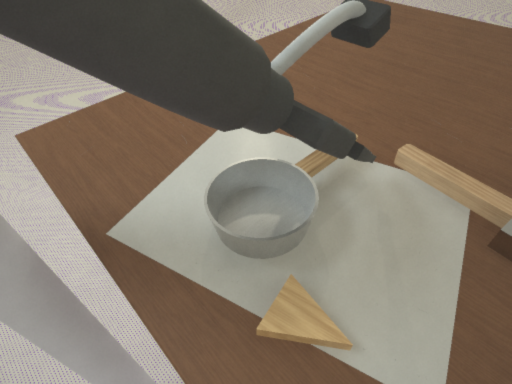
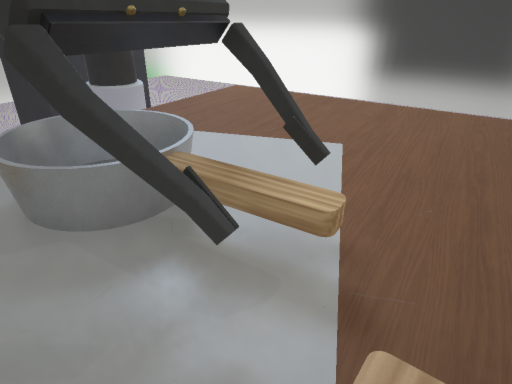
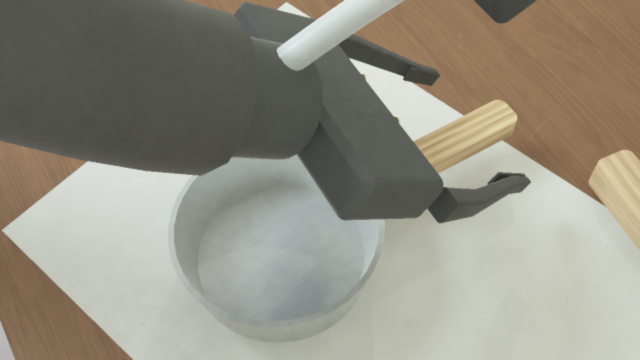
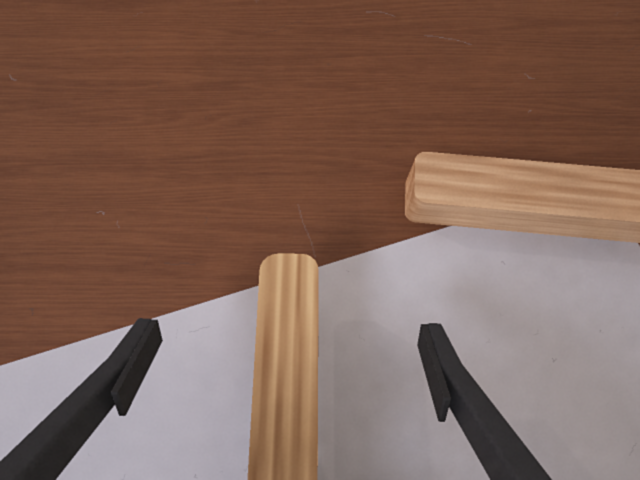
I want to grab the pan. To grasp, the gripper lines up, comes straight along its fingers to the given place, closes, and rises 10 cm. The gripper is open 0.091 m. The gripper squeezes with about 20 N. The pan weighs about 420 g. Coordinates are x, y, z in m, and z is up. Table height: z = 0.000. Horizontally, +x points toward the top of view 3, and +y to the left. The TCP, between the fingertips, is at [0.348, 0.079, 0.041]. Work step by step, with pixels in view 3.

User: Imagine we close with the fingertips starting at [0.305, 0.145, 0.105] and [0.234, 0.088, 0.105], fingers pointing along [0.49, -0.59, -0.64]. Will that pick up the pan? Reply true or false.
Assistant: Open fingertips: [379, 124] and [501, 236]
Their height above the table: 0.105 m
Way in: clear.
Between the pads: nothing. They close 0.074 m to the side of it.
Answer: false
